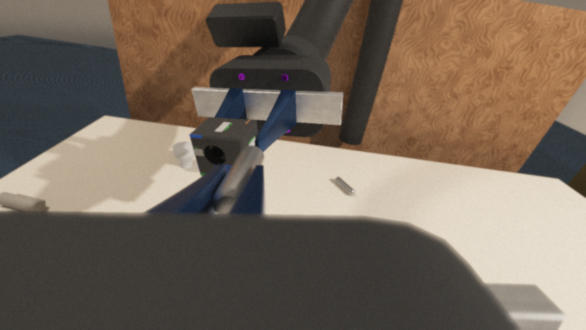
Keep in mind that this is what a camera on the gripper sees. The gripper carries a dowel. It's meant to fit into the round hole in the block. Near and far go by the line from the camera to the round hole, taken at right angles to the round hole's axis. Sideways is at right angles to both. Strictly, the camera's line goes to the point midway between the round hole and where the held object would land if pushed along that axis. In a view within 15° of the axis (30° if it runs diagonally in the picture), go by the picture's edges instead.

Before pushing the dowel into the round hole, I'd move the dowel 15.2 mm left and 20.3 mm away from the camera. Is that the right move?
No. Swing the dowel's rear end 15 degrees away from the camera, pivoting on its tip. Then make that move, and guide it straight in.
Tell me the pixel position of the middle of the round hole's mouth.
(214, 155)
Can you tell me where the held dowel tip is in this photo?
(252, 156)
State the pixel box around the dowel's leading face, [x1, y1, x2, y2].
[243, 147, 261, 164]
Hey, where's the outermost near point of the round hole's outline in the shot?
(219, 148)
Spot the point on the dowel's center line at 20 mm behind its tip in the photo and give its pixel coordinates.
(244, 174)
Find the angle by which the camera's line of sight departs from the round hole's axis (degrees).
44
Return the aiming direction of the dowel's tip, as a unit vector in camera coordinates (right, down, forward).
[0.05, -0.39, 0.92]
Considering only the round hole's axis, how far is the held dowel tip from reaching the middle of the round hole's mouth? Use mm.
6.2 mm
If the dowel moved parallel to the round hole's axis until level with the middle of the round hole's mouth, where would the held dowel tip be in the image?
(256, 149)
